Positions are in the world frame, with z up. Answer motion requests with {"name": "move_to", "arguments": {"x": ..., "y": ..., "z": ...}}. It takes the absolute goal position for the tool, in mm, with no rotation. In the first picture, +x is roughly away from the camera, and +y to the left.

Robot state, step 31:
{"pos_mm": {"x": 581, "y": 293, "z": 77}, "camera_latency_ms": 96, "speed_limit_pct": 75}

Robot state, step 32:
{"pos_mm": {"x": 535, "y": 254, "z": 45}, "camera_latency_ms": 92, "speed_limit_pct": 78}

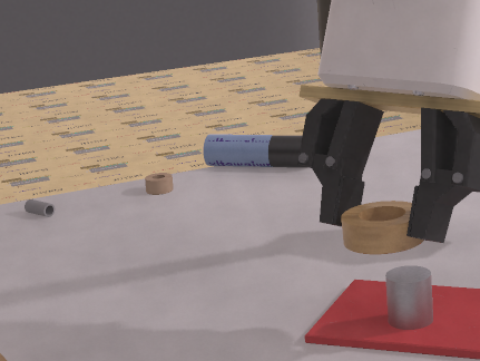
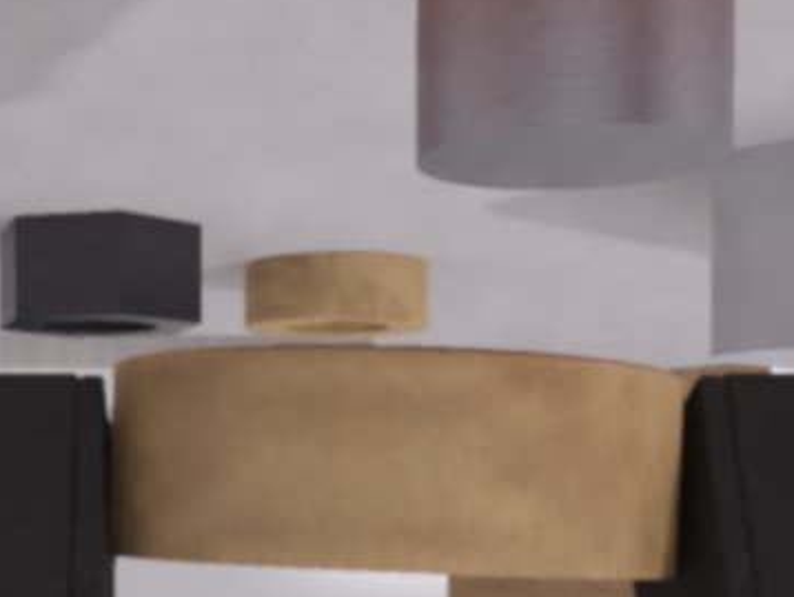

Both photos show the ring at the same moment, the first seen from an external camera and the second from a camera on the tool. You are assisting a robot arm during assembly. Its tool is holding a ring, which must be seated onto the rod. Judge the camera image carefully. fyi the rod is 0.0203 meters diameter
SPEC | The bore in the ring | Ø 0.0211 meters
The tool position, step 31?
{"x": 581, "y": 293, "z": 77}
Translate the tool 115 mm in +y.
{"name": "move_to", "arguments": {"x": 535, "y": 369, "z": 45}}
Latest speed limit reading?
78%
